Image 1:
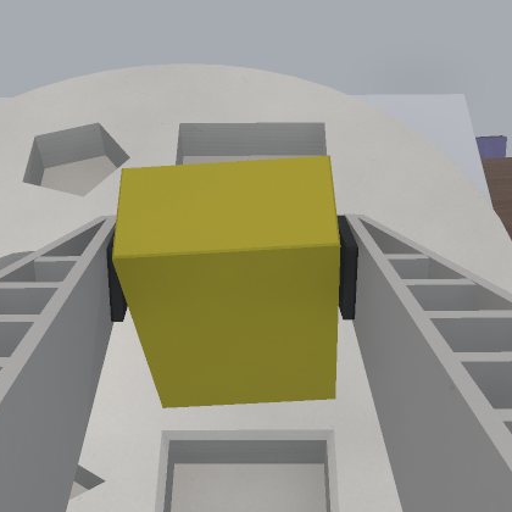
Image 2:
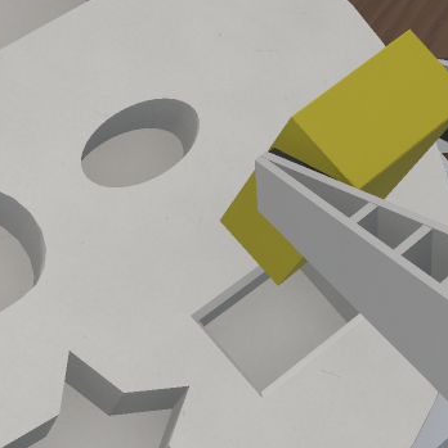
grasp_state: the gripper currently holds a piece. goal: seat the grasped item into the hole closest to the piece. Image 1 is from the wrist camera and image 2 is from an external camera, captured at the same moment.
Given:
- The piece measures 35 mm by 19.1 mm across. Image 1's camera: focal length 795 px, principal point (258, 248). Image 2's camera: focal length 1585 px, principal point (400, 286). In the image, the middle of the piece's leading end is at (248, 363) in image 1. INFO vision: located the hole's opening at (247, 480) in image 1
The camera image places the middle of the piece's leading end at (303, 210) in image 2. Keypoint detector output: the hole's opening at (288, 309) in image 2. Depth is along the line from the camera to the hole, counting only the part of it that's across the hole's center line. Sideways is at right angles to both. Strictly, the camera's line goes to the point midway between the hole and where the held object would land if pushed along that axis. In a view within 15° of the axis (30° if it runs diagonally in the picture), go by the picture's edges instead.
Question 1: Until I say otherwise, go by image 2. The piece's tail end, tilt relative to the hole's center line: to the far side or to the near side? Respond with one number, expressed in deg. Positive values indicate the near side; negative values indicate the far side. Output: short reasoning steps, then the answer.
If it were straight, the piece would be seen about 34° from end-on
It's seen about 31° from end-on
Its tail end leans 34 - 31 = 3° to the near side, so its leading end points to the far side
Answer: 3
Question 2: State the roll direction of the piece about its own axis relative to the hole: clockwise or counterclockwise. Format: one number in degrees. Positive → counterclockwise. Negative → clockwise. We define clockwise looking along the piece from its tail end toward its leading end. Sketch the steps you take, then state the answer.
Across its leading end, its midline runs from (274, 178) to (331, 242)
Matched to the hole, that would run from (275, 178) to (330, 243)
So it's rolled about 2° counterclockwise
Answer: 2
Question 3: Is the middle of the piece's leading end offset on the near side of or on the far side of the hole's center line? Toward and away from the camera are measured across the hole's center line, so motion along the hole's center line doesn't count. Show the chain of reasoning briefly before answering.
Image 2: leading end at (303, 210), hole at (288, 309)
Image 1: leading end at (248, 363), hole at (247, 480)
Let g be the gap along the axis, d the offset away from image 2's camera, and s the offset to the right in image 2
s ≈ -11.3 mm
In image 2 it looks 19.2 mm out along the axis: 0.51 g + 0.86 d + 0.03 s = 19.2
In image 1 it looks 1.6 mm across the axis (right is positive): 0.99 d + 0.17 s = 1.6
Solving: g = 32.3 mm, d = 3.6 mm
Answer: far side
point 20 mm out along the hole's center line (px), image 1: (245, 441)
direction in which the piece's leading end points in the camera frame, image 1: [0.06, 0.61, 0.79]
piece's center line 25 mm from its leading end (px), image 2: (341, 163)
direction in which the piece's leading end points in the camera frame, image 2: [-0.37, 0.36, 0.86]
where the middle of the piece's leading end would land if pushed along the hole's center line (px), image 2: (258, 271)
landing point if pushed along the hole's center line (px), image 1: (251, 434)
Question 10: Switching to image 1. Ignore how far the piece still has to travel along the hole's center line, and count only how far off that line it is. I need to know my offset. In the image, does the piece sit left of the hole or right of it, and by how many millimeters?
Right of it, 1.5 mm
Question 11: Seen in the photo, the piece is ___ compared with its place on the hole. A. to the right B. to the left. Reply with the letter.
A
